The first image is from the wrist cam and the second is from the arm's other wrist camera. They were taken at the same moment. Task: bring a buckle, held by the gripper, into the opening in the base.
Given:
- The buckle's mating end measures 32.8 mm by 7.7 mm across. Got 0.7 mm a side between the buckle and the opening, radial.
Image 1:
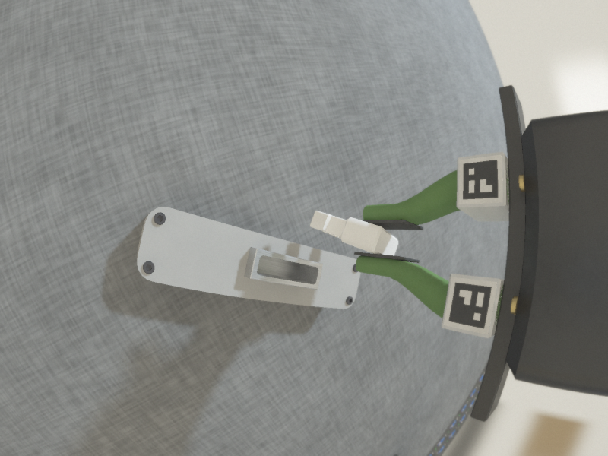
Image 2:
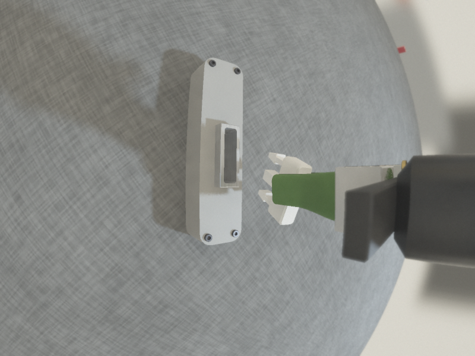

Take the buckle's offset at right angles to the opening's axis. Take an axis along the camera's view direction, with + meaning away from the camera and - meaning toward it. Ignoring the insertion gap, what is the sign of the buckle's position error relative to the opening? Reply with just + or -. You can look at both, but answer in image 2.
+
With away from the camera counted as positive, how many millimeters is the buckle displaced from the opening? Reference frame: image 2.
24.5 mm
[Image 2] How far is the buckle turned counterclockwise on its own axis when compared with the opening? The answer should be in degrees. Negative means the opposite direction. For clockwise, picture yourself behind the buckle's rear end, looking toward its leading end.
0
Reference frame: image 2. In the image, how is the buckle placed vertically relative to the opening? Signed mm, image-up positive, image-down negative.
-13.4 mm
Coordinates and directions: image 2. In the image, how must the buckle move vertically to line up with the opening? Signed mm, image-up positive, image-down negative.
+13.4 mm
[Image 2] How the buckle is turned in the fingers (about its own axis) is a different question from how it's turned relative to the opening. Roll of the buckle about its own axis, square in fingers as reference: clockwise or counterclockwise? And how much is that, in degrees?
clockwise, 2°
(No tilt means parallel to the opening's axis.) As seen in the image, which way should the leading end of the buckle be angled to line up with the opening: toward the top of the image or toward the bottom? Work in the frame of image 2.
bottom
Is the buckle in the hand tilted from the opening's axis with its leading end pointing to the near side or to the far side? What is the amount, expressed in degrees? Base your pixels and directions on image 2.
far side, 14°
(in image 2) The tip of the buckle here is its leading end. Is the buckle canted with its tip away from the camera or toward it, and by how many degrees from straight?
Tip away from the camera, 14°
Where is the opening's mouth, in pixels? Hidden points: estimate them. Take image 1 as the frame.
[289, 271]
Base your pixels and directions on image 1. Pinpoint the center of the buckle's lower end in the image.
[327, 224]
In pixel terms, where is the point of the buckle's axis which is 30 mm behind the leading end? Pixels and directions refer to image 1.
[383, 244]
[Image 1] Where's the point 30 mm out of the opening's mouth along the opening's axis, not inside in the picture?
[331, 281]
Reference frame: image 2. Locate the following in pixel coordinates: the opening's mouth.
[230, 155]
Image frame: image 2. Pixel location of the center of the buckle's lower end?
[268, 174]
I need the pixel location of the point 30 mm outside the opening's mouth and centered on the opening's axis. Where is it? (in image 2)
[263, 151]
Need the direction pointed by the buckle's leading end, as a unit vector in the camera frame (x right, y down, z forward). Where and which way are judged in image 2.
[-0.36, -0.39, 0.85]
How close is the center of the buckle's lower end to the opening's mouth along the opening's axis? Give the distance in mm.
6.6 mm
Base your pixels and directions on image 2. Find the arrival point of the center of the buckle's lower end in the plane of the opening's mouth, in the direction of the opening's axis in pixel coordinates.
[261, 174]
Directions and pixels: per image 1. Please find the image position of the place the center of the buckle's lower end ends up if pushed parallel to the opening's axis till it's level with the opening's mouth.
[318, 224]
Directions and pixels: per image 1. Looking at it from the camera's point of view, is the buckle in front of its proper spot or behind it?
behind
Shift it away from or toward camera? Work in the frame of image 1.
Toward
